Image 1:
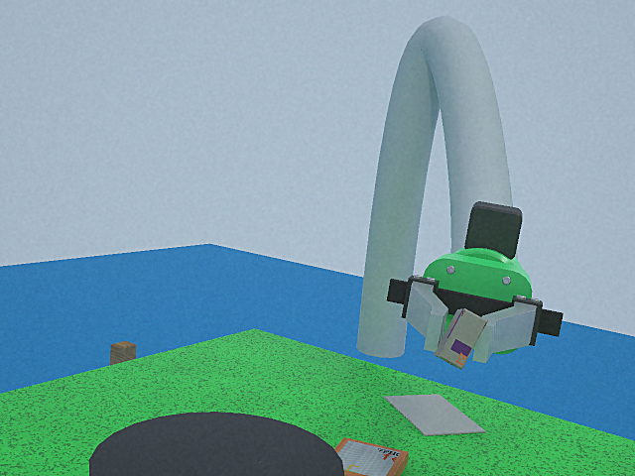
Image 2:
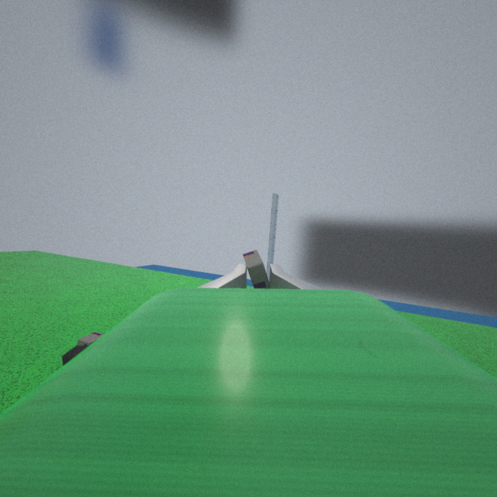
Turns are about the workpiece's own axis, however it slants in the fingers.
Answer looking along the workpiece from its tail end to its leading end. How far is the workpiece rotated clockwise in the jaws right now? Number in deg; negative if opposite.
-17

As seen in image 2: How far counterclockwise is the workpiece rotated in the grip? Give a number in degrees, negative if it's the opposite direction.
+17

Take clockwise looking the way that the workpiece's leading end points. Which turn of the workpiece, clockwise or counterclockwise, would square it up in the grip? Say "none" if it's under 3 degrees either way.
clockwise
